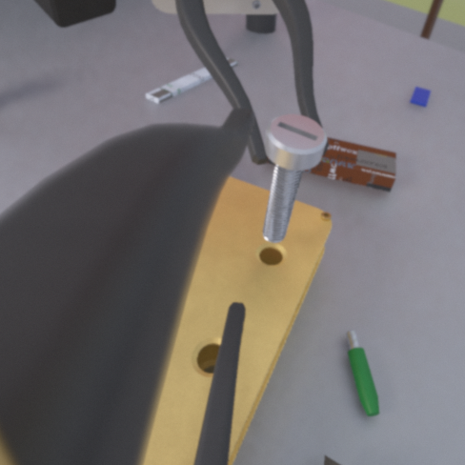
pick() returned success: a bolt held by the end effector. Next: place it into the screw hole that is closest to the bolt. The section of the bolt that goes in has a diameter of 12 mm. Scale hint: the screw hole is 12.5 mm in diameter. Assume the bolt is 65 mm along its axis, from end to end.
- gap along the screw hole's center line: 11.5 mm
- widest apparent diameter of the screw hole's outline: 24 px
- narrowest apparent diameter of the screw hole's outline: 19 px

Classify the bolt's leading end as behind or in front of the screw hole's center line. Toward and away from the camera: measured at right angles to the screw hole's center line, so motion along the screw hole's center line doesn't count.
behind

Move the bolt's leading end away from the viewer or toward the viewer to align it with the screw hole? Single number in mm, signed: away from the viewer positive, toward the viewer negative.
-4.0
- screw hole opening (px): (271, 254)
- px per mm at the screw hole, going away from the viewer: 1.5
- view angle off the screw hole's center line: 39°

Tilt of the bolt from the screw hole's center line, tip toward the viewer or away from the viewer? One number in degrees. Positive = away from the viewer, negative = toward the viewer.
+6

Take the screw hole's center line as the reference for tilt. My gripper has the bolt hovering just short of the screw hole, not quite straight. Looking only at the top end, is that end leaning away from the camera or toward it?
Toward the camera.
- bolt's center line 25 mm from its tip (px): (281, 201)
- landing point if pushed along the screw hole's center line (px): (271, 248)
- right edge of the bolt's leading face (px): (285, 235)
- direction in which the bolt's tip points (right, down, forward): [-0.15, 0.64, 0.75]
